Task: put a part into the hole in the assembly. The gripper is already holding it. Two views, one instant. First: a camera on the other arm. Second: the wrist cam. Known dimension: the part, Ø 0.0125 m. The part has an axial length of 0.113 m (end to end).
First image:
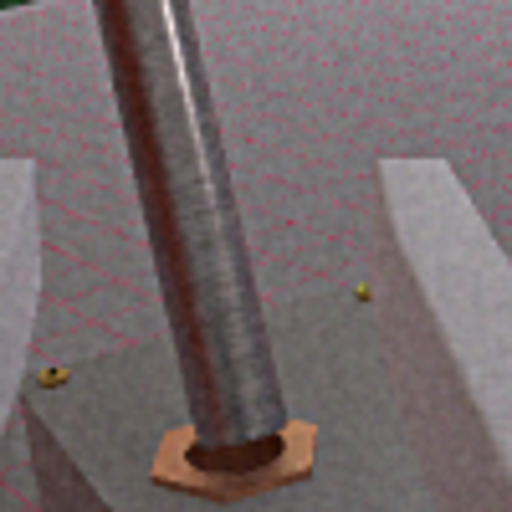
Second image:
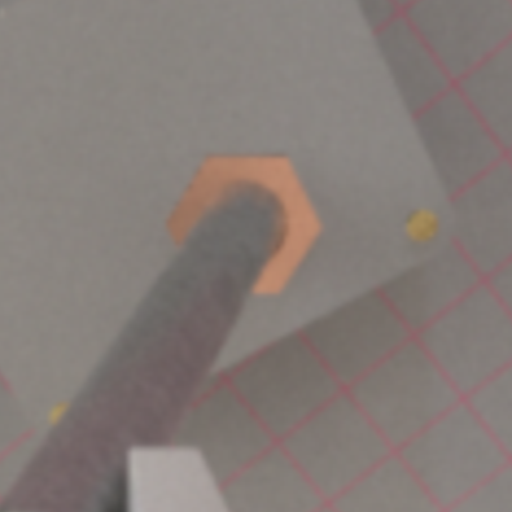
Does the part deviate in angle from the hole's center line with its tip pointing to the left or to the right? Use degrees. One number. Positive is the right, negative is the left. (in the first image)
6

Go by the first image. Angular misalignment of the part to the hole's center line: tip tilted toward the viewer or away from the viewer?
toward

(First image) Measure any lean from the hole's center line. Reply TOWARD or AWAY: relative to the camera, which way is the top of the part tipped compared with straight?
AWAY
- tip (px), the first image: (243, 434)
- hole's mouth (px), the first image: (235, 449)
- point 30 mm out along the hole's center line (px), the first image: (208, 241)
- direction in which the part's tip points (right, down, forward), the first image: [0.23, 0.97, 0.04]
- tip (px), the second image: (245, 219)
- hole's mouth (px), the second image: (244, 226)
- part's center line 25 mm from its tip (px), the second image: (213, 272)
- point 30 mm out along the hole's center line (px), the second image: (268, 259)
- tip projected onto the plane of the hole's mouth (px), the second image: (243, 217)
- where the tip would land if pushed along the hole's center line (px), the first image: (245, 449)
